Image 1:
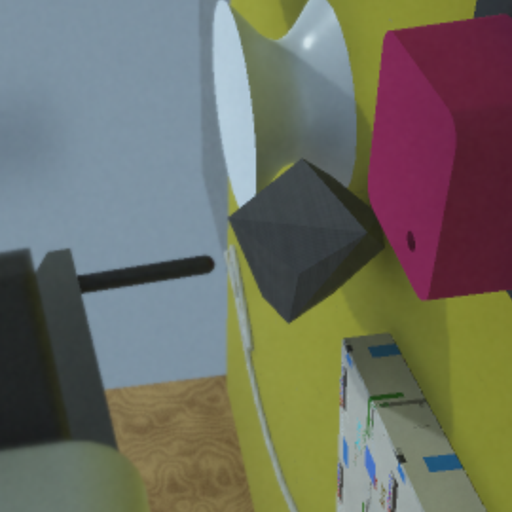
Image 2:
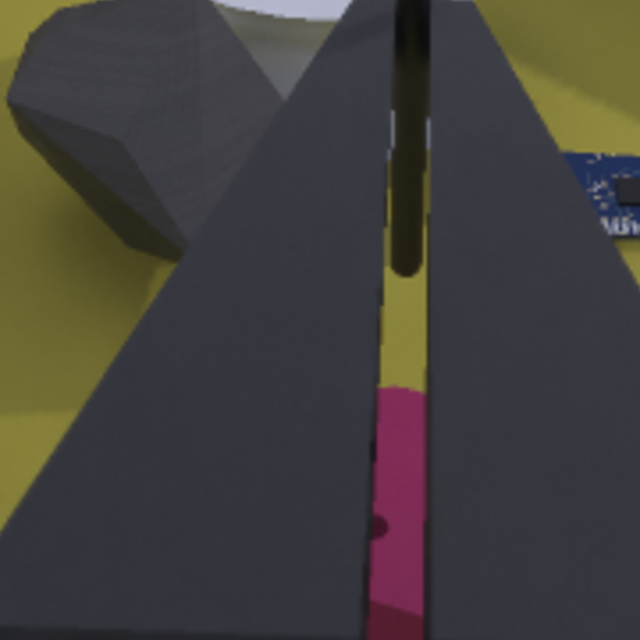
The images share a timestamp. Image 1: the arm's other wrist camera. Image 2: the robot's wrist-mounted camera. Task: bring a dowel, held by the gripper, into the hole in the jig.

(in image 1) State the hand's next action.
Move the dowel 0.8 mm toward the bottom of the picture and 2.6 mm further from the camera. Then push it straight in.

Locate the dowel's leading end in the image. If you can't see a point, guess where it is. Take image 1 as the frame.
(214, 263)

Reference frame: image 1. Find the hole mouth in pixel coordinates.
(411, 241)

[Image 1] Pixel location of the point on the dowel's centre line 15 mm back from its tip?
(145, 274)

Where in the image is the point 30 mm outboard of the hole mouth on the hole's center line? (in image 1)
(271, 259)

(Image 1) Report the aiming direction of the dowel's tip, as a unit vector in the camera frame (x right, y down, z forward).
[0.98, -0.17, -0.09]

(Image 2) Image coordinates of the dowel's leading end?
(405, 274)

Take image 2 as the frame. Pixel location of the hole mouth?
(371, 526)

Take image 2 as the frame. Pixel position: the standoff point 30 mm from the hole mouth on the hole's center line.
(384, 345)

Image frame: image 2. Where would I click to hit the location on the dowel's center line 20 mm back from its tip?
(409, 132)

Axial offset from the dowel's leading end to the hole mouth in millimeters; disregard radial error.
42.5 mm

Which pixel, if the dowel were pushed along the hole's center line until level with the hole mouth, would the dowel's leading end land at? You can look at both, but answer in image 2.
(385, 538)

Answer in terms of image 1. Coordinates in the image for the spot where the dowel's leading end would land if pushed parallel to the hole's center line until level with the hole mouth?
(414, 236)

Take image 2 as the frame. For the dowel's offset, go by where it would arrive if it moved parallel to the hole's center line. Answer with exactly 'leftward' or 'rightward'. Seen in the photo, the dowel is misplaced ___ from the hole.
rightward

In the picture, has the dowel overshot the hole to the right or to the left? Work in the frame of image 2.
It has overshot to the right.

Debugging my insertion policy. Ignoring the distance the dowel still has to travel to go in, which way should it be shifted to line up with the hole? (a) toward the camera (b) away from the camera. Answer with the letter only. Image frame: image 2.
b

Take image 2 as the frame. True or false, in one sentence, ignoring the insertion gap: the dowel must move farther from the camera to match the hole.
True, it must move farther from the camera.
